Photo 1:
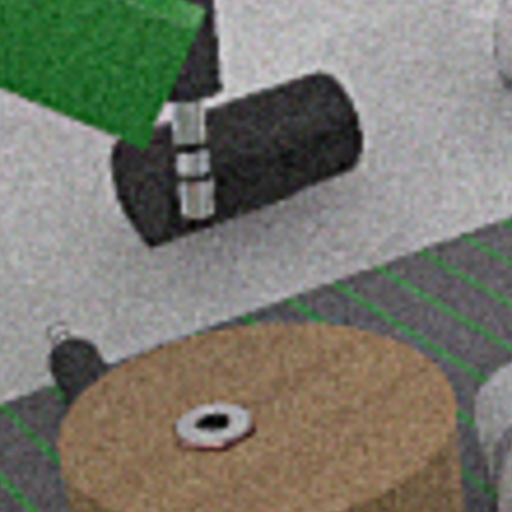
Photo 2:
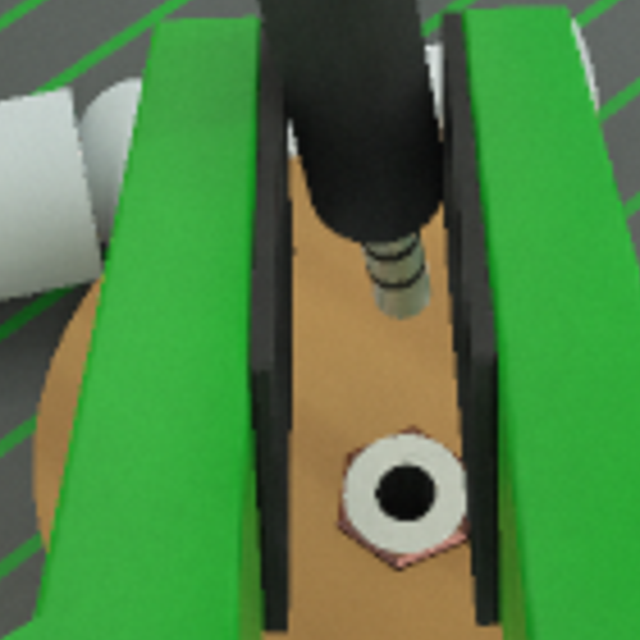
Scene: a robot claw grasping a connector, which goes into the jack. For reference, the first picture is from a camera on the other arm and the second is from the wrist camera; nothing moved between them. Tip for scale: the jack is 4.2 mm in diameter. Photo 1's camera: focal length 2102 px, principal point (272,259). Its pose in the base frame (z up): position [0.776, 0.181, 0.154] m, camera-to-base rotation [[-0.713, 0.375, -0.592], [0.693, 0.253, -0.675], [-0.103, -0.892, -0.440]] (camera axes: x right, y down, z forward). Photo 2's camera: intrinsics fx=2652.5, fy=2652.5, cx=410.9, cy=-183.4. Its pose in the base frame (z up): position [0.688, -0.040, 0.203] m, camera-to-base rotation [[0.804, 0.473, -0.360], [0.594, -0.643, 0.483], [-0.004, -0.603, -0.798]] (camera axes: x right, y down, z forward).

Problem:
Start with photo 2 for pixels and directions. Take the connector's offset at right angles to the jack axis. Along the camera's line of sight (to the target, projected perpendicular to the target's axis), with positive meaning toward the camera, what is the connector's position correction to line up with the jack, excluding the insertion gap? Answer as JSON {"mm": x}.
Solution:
{"mm": 1.4}
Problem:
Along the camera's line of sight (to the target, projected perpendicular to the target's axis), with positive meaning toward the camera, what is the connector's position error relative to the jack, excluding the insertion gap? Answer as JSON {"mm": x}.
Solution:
{"mm": -1.4}
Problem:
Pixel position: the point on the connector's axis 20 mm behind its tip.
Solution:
(366,127)
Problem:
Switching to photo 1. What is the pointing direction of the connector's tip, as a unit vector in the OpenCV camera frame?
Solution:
[0.08, 0.93, 0.36]
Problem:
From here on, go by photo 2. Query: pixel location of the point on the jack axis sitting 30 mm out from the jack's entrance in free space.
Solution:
(403,290)
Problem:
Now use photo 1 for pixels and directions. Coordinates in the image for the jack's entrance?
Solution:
(213,422)
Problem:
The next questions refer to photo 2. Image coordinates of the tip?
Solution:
(403,296)
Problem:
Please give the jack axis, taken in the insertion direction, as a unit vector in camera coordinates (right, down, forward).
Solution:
[0.00, 0.60, 0.80]
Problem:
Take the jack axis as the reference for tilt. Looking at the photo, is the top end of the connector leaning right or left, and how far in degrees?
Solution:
Left, 5°
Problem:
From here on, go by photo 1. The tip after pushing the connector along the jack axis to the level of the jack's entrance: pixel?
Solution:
(225,422)
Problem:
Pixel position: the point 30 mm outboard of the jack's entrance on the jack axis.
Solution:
(181,186)
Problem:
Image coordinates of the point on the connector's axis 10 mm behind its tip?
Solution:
(189,128)
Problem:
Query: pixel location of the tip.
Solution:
(198,215)
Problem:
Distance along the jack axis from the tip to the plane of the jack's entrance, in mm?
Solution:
26.5 mm
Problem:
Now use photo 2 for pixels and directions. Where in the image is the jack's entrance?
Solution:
(406,493)
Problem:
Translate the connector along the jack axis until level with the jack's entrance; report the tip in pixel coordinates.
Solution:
(405,473)
